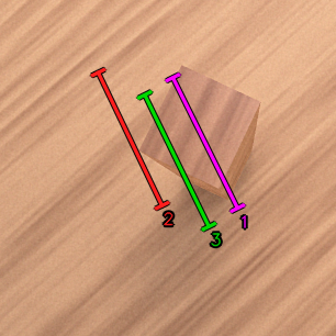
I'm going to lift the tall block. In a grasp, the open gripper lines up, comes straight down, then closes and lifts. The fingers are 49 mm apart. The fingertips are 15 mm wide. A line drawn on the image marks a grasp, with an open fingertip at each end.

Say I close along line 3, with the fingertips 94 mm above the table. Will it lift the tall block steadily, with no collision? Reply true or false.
false
